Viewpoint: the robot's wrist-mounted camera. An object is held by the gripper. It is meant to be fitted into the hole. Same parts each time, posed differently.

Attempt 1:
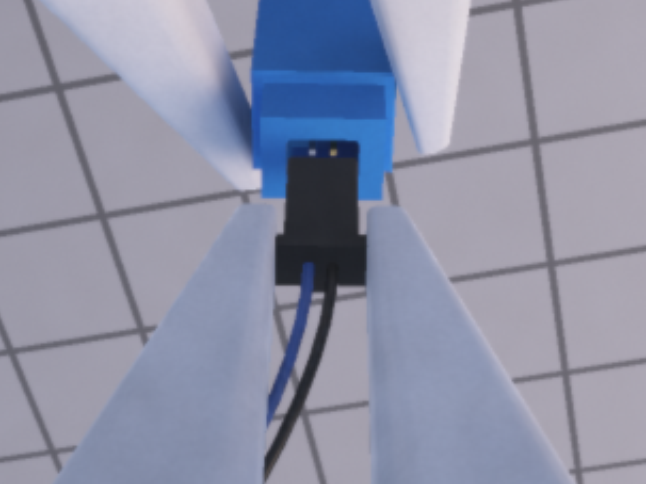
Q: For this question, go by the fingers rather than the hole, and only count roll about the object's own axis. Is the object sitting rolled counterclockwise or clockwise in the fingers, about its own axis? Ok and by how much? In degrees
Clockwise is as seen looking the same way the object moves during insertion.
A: 0°
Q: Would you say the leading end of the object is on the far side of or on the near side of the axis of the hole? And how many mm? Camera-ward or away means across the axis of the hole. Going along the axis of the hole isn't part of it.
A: 0.3 mm to the near side
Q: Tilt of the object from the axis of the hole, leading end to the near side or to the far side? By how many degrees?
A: 0°
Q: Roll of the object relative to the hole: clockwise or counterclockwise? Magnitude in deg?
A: 0°
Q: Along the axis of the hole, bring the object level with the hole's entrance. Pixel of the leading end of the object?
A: [322, 158]

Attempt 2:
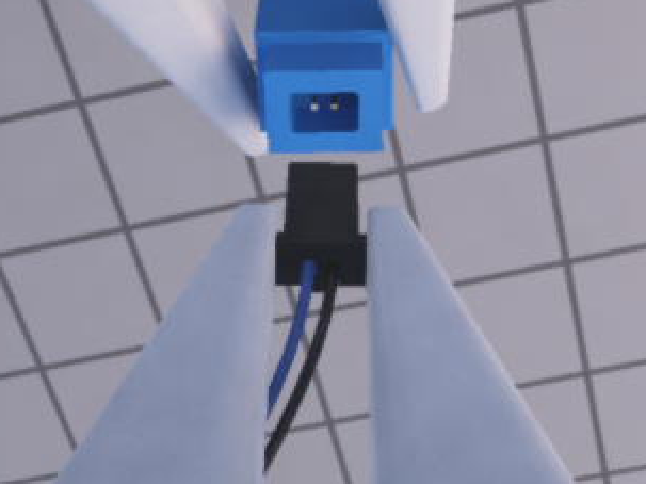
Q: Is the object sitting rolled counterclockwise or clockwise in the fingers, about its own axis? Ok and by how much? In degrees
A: 0°
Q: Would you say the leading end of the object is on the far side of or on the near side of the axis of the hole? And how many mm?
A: 1.8 mm to the far side
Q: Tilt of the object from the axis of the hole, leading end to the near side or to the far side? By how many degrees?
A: 0°
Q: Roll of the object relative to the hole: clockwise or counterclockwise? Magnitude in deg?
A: 2° clockwise
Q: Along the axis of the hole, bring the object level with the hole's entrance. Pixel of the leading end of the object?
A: [324, 125]

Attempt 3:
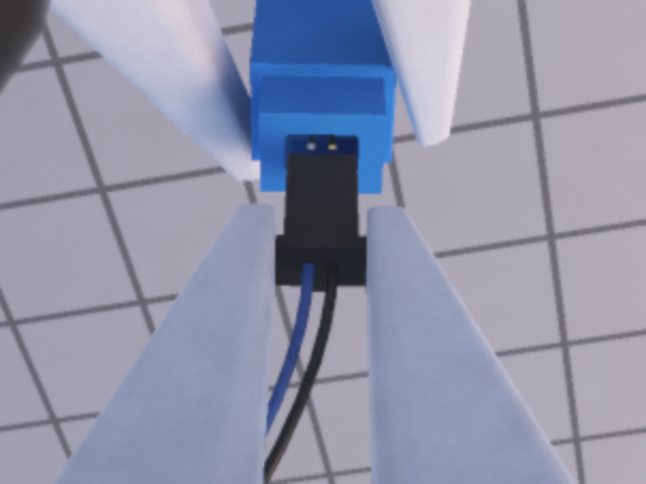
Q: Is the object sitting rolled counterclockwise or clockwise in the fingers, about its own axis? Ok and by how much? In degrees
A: 0°
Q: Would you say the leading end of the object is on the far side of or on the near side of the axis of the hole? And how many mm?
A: 0.1 mm to the far side
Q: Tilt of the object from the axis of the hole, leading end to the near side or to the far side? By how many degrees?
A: 0°
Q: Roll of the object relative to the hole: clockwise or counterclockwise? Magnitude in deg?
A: 0°
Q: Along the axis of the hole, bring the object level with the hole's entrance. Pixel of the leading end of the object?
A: [322, 154]

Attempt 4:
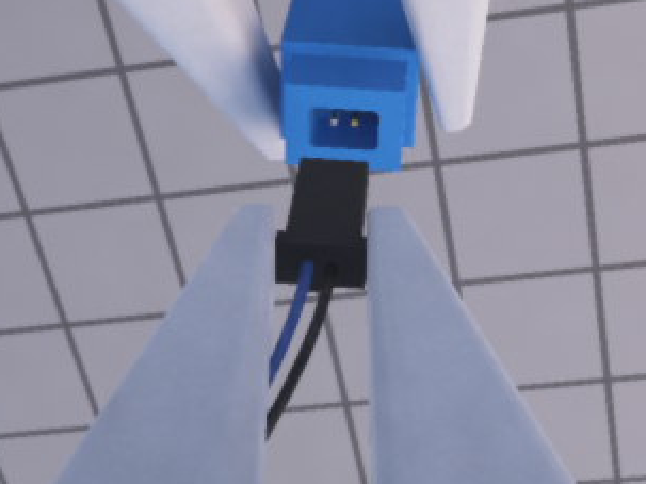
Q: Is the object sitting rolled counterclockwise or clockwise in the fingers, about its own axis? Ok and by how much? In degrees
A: 0°
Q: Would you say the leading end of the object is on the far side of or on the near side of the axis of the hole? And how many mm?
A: 0.0 mm
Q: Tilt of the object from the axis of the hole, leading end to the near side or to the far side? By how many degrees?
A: 0°
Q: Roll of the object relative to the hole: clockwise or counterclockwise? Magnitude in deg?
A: 0°
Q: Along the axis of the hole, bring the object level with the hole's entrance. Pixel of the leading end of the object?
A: [341, 128]

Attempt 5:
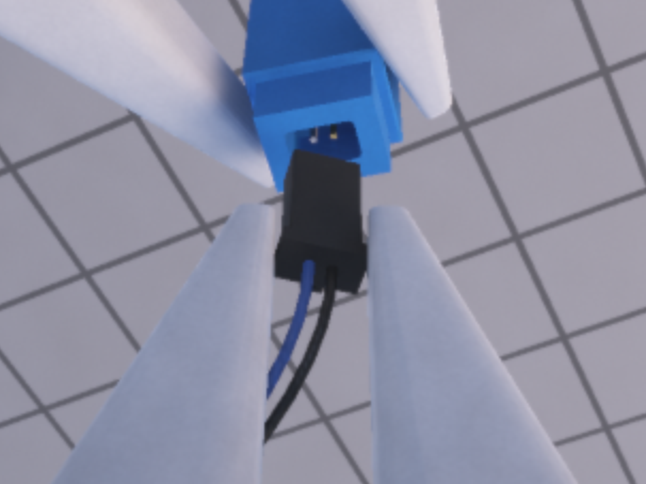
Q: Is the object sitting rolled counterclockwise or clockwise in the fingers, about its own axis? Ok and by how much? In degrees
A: 15° clockwise
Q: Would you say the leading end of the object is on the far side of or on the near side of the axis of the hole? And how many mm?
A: 1.8 mm to the near side
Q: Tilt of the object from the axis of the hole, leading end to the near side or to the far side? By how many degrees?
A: 0°
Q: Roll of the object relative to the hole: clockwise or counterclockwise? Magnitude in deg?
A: 29° clockwise
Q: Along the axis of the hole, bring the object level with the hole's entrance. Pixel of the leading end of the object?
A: [322, 132]

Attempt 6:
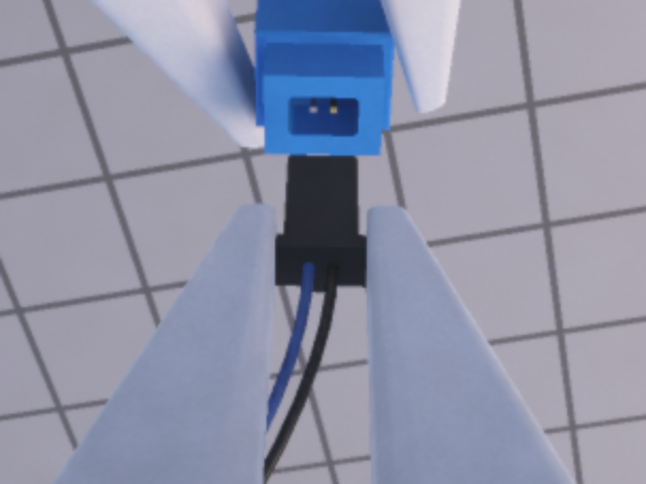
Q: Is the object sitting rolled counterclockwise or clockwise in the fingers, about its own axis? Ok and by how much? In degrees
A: 0°
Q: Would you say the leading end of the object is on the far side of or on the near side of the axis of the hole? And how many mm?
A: 0.0 mm
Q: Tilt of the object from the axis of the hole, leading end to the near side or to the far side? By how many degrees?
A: 0°
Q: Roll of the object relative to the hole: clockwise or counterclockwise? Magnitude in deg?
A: 0°
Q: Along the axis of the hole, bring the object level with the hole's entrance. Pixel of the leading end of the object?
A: [323, 116]

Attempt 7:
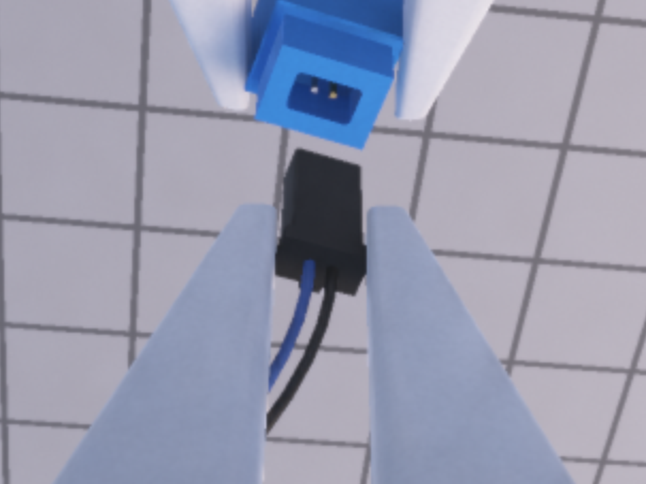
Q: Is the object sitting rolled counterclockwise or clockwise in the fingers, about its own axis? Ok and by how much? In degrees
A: 18° clockwise
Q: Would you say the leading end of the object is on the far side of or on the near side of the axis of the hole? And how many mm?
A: 0.1 mm to the near side
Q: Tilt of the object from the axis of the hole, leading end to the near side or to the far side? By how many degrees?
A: 0°
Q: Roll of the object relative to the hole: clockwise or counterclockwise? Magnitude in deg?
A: 0°
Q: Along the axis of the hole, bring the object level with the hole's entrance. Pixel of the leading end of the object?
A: [323, 98]

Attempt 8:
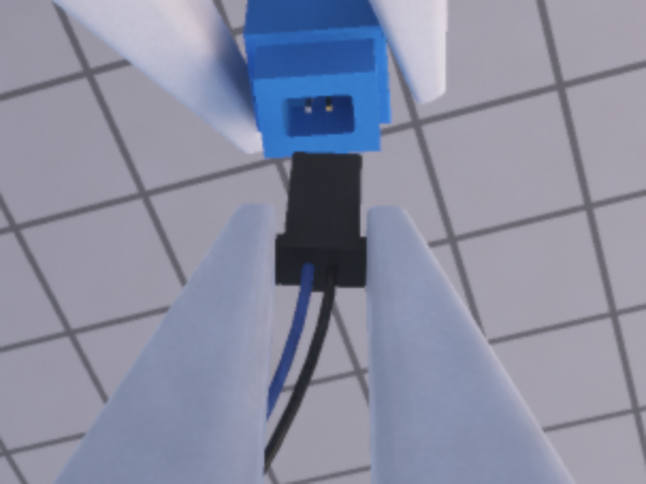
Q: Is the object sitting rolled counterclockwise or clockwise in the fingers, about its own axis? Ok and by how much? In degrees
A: 0°
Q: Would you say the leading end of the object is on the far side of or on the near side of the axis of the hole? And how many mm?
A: 0.6 mm to the far side
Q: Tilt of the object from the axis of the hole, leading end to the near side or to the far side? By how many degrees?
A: 2° to the near side
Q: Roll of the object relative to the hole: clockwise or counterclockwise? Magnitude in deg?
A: 6° clockwise
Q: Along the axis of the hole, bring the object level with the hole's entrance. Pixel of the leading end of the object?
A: [327, 120]
